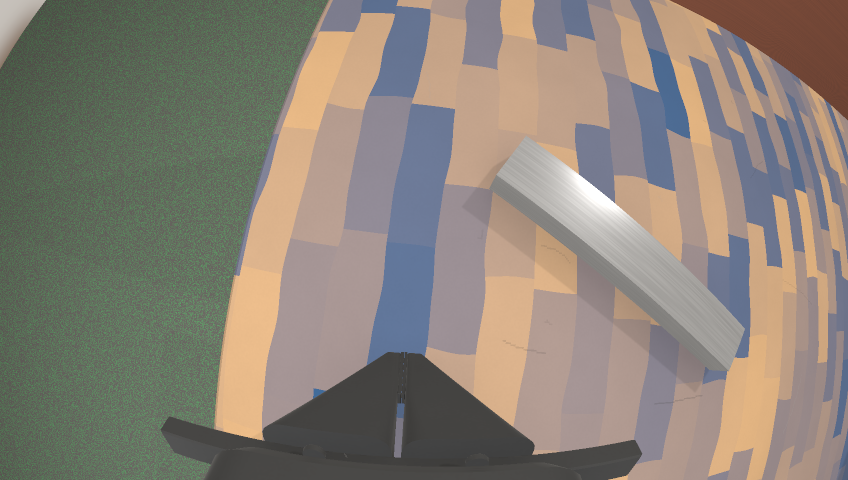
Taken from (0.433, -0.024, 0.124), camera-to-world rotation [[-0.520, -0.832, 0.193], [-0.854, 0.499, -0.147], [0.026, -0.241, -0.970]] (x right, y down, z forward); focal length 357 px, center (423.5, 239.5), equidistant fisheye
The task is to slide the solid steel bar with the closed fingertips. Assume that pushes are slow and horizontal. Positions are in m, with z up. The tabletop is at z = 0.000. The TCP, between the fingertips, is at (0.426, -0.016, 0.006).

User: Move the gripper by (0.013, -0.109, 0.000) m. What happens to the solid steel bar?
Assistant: It slides, and turns clockwise by about 35° (seen from above).
